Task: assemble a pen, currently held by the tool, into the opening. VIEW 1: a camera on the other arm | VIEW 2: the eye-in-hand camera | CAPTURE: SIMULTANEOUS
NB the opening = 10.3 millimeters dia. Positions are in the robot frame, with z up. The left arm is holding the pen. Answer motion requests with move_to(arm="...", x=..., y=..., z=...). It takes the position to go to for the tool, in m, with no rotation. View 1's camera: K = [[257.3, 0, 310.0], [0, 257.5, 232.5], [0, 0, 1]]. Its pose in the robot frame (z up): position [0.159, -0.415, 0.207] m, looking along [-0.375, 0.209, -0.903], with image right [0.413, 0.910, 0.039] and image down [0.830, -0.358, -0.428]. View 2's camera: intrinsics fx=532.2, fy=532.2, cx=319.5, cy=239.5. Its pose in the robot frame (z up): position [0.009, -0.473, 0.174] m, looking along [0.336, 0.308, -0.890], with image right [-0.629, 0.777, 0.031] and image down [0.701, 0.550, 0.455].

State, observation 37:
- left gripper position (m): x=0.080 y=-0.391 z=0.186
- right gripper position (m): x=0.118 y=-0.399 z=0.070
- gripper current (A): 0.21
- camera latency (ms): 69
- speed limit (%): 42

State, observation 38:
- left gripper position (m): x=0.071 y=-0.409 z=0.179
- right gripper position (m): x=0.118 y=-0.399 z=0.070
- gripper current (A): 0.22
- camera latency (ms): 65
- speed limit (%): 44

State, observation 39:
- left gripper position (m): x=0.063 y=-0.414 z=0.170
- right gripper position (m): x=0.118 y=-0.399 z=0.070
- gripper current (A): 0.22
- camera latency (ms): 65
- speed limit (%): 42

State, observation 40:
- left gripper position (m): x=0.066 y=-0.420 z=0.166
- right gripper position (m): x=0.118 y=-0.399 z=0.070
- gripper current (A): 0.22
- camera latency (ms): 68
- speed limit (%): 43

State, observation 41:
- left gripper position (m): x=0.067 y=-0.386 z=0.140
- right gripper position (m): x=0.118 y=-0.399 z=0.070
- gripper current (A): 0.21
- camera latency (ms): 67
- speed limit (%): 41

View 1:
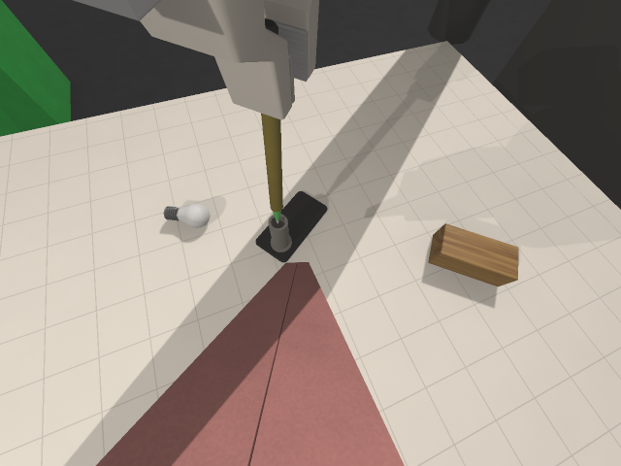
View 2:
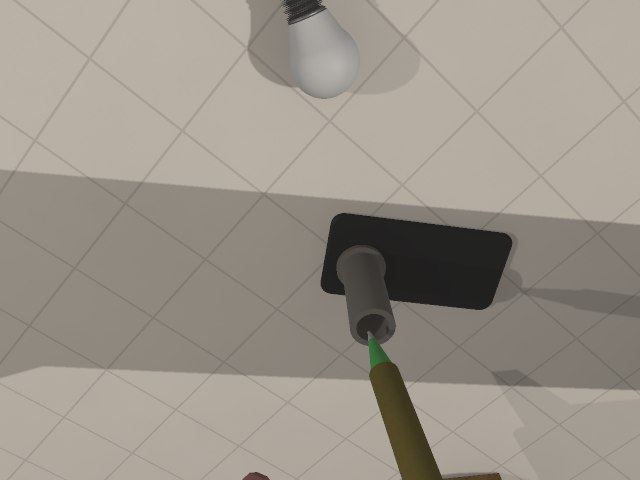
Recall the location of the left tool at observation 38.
x=0.071 y=-0.409 z=0.179

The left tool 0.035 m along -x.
move_to(arm="left", x=0.032, y=-0.386, z=0.140)

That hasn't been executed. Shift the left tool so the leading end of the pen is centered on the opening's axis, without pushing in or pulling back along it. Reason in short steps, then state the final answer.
Now at x=0.067 y=-0.386 z=0.140
Move by x=-0.001 y=0.001 z=0.000
x: 0.067 - 0.001 = 0.066
y: -0.386 + 0.001 = -0.385
z: 0.140 + 0.000 = 0.140
Final answer: move_to(arm="left", x=0.066, y=-0.385, z=0.140)

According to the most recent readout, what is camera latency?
67 ms
